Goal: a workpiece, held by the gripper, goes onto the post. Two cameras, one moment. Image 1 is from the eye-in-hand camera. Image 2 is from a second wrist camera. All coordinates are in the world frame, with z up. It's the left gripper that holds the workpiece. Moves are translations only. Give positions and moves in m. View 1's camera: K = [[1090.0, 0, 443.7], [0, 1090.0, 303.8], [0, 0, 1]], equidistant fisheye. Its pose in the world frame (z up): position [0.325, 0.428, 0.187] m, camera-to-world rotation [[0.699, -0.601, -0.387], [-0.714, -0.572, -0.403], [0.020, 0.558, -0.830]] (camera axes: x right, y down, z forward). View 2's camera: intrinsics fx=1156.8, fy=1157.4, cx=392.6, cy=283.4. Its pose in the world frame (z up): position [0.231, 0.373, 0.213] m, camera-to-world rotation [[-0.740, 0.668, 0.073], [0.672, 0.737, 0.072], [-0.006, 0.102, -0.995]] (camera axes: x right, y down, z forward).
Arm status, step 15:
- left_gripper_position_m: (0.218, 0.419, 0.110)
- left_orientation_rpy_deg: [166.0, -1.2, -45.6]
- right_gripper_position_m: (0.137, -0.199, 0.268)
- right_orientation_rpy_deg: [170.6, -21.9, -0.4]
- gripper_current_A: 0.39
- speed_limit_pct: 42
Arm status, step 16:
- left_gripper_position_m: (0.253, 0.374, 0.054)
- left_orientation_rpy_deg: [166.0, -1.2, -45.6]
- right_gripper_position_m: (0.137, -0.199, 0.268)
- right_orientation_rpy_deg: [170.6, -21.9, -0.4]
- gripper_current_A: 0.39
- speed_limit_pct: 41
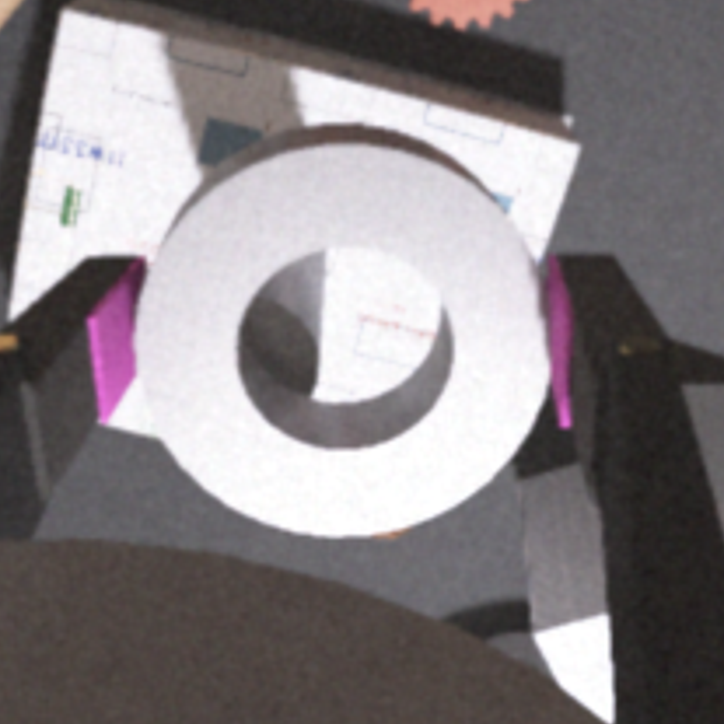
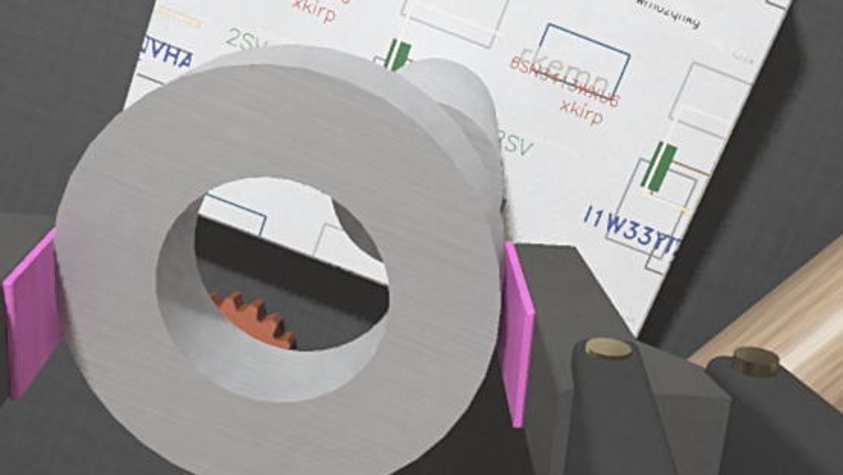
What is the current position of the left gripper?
(0.253, 0.374, 0.054)
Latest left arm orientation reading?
[166.0, -1.2, -45.6]
